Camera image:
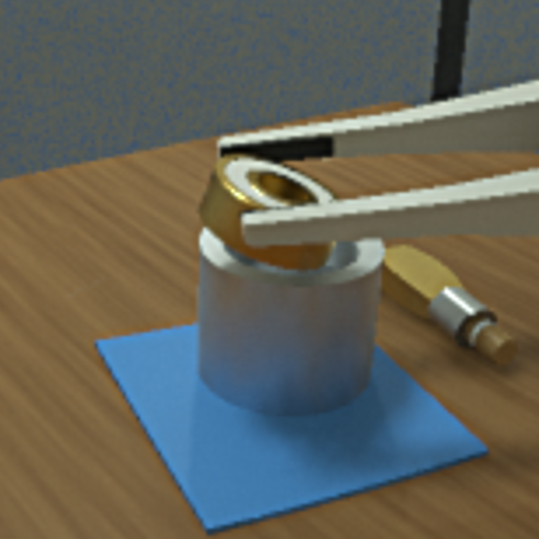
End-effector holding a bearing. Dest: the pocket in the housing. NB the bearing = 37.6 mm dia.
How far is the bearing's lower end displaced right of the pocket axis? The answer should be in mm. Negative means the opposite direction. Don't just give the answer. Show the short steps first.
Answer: Leading end at [264, 232], pocket at [292, 243]
Gap along the axis ≈ 9.1 mm
Pushed straight in, it lands at [262, 262]
Its miss has a component of 28.4 px left
Scale that way ≈ 3.6 px/mm
Offset = 28.4 / 3.6 = 7.9 mm
So: -7.9
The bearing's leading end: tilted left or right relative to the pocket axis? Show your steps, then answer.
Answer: Leading end at [264, 232]
10 mm back along its center line: [277, 199]
If it were straight, that would be at [266, 197]
The difference has a component of 11.5 px right
At about 3.78 px/mm, that's 11.5 / 3.78 = 3.0 mm
Its top leans asin(3.0 / 10) = 17° that way, so its leading end points left
So: Left
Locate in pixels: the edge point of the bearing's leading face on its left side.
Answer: [198, 208]
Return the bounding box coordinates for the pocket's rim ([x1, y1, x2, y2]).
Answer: [225, 216, 358, 273]
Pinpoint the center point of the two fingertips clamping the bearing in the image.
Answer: [230, 188]
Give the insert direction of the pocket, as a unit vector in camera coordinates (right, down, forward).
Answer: [-0.07, 0.94, 0.34]
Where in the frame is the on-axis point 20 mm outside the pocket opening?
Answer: [296, 178]
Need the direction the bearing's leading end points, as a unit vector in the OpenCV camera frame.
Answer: [-0.37, 0.88, 0.31]
